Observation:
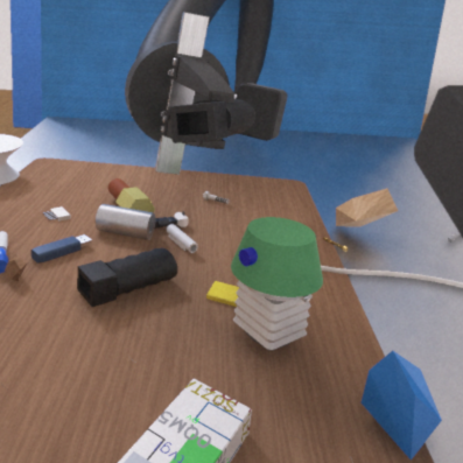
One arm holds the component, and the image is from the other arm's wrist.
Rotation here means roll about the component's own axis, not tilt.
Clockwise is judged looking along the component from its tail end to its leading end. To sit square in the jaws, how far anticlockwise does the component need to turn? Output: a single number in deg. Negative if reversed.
17
